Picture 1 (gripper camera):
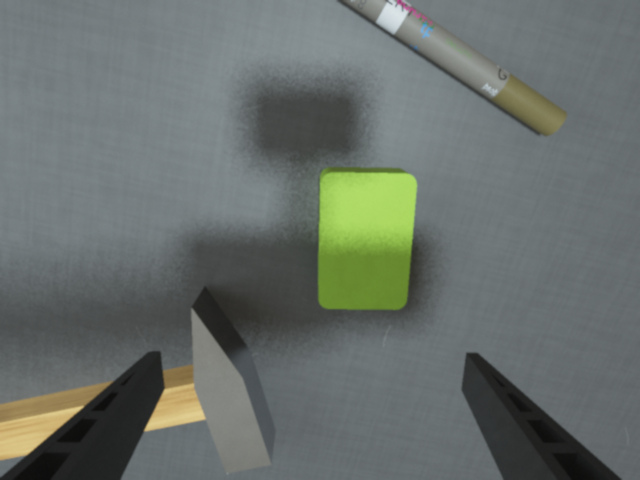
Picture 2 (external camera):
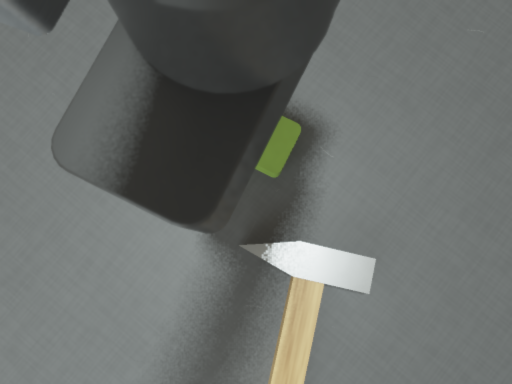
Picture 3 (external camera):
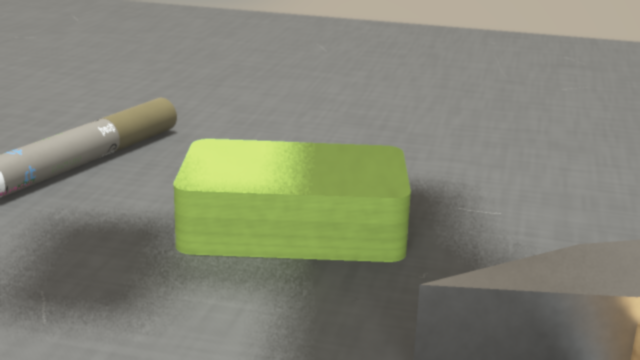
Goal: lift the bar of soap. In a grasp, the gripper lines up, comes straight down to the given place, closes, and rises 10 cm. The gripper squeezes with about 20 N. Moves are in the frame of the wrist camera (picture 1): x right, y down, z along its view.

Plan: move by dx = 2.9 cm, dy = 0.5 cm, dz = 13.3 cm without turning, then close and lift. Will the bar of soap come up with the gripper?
No

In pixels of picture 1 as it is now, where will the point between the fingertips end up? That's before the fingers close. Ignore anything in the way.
(361, 314)
